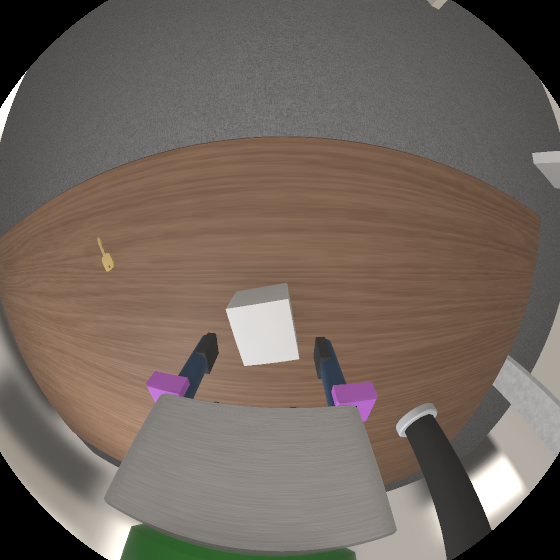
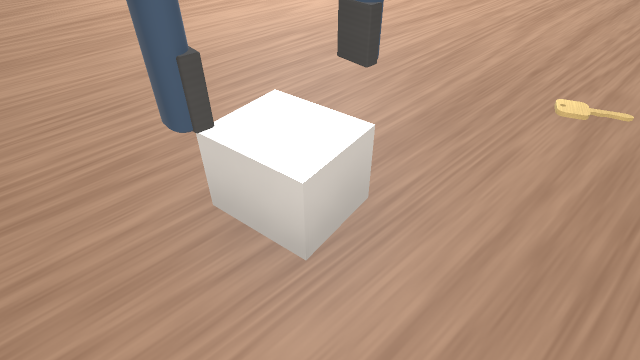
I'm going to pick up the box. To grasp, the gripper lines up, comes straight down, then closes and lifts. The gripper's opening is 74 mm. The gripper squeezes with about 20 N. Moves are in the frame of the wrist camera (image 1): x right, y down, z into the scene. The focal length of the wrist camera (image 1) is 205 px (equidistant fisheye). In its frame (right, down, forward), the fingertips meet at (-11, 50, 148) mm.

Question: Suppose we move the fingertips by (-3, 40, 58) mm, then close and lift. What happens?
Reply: The fingers miss it, and close on air.
